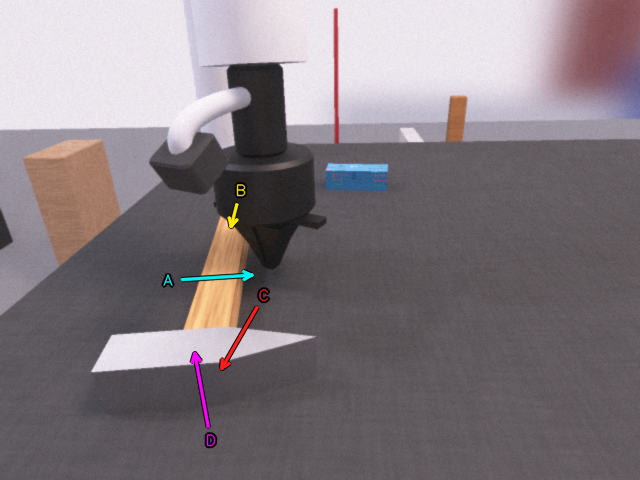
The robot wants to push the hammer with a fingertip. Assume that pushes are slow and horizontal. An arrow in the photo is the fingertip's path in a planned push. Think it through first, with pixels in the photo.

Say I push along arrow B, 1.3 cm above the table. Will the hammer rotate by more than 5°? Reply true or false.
Center of mass: [198, 352]
Path: [236, 204] to [231, 226]
The line of the push goes through the center of mass.
That leaves almost no lever to turn it.
Answer: false
